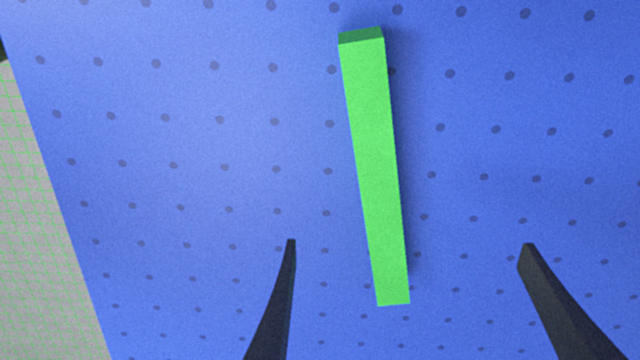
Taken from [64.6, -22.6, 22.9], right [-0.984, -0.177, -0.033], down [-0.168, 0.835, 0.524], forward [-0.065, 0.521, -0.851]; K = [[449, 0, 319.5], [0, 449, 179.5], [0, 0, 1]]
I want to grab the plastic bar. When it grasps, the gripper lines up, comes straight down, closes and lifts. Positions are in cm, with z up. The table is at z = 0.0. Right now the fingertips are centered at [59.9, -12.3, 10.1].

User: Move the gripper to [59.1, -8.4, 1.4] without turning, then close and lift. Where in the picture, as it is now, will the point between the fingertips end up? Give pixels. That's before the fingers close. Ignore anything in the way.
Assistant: [381, 206]

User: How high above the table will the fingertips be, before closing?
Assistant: 1.4 cm

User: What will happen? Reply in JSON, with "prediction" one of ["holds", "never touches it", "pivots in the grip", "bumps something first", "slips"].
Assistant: {"prediction": "holds"}

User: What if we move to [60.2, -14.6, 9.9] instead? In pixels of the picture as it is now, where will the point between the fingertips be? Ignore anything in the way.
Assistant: [417, 197]

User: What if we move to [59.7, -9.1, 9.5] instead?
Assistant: [387, 301]

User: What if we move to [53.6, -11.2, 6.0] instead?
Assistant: [519, 234]

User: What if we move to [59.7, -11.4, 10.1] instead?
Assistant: [405, 269]

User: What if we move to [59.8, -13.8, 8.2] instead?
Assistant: [414, 192]

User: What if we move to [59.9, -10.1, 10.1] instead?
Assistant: [391, 293]

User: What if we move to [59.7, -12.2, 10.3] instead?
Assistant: [412, 258]
